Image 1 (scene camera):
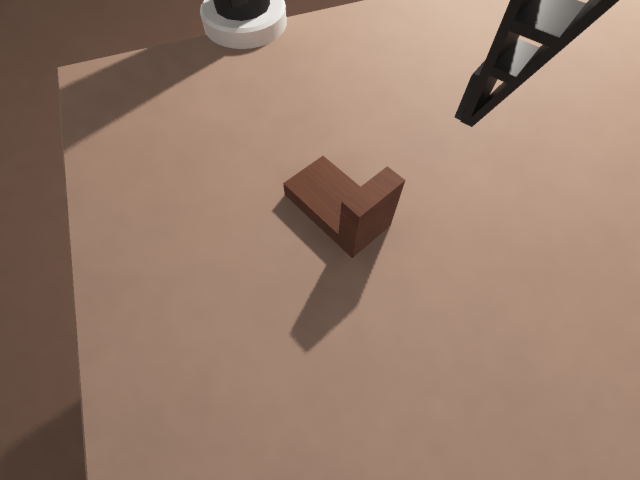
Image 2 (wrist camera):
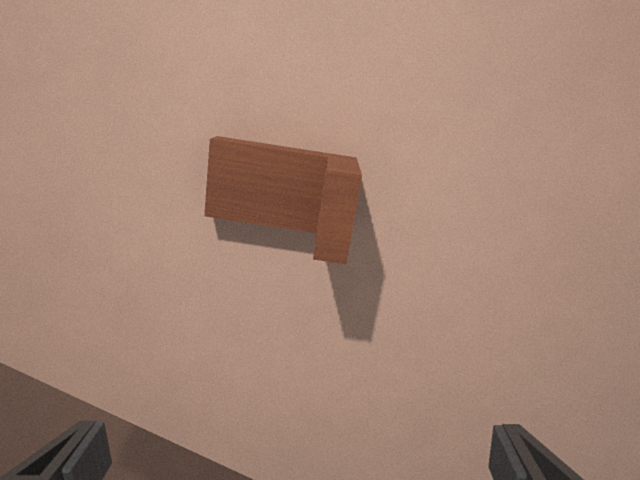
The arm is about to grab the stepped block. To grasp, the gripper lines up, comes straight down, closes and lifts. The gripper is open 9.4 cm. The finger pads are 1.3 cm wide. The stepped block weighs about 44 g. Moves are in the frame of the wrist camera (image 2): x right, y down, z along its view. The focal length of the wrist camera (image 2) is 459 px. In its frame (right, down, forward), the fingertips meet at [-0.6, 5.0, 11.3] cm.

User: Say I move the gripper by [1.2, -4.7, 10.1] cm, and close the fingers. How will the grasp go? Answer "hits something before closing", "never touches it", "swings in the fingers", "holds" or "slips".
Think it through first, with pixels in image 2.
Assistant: Open fingertips: [232, 246] and [434, 245]
Their height above the table: 4.9 cm
Way in: clear.
The fingers overlap it by 0.6 cm from their tips.
Width at the pads: 1.6 cm
Once gripped, the pads press on it head-on.
Weight: about 44 g
Center of mass: [299, 193], 2.6 cm horizontally from the middle of where it's gripped
The pads can hold that.
Answer: holds
